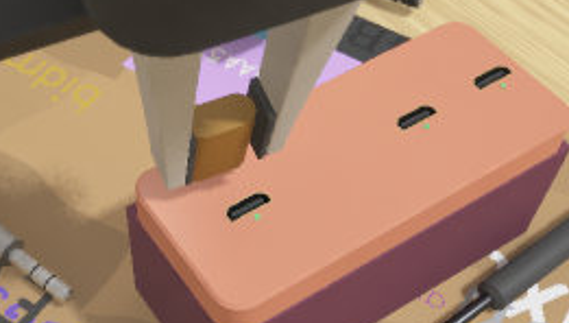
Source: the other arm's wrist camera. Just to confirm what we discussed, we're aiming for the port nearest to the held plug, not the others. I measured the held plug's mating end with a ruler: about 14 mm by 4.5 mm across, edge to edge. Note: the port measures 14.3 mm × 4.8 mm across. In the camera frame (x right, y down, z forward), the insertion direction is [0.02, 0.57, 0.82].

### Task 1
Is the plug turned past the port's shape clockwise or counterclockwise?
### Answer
clockwise
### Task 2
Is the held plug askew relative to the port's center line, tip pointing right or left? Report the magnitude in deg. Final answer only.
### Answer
4° left
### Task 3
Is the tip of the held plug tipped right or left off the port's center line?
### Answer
Left
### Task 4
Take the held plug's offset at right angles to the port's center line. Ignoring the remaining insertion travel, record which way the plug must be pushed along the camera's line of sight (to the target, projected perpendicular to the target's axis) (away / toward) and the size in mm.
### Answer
Toward, 6 mm
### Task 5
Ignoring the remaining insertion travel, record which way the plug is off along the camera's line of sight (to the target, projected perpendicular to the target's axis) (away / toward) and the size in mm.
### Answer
Away, 6 mm
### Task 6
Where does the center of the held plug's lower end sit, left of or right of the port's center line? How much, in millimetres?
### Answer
12 mm left
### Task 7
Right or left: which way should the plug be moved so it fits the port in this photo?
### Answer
right
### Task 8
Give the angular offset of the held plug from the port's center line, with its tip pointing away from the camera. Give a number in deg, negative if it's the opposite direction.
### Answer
13
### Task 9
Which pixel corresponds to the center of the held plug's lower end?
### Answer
(209, 174)
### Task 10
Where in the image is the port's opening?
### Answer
(247, 205)
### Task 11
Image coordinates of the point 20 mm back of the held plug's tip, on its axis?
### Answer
(214, 143)
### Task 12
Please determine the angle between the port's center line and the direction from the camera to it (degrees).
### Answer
37
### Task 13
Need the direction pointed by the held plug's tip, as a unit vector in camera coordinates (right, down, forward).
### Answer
[-0.04, 0.36, 0.93]
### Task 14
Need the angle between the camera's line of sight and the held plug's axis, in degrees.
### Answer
26
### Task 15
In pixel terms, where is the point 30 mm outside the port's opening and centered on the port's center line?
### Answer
(252, 138)
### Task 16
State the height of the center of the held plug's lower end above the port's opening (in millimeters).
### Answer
7
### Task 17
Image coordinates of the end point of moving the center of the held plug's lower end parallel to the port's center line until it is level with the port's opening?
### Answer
(209, 188)
